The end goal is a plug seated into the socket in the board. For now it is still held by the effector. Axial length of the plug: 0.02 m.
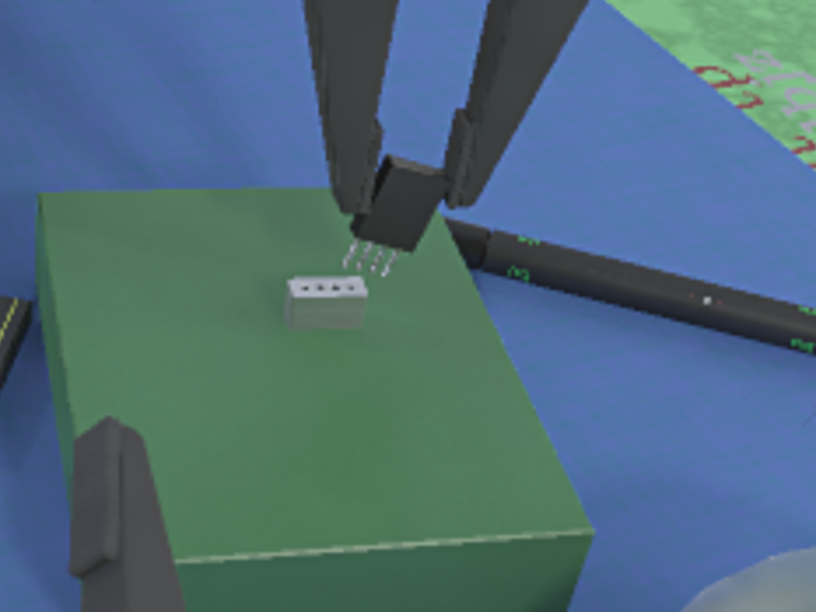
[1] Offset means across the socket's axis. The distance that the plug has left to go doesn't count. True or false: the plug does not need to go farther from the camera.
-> True

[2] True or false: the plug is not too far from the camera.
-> False

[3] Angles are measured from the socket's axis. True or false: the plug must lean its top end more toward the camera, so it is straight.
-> True

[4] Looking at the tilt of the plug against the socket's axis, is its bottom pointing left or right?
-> Left
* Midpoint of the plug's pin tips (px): (364, 271)
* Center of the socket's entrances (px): (328, 287)
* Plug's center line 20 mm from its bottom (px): (418, 167)
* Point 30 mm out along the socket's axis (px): (355, 131)
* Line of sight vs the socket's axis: 53.2°
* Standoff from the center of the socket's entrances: 2.9 mm
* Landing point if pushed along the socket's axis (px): (362, 284)
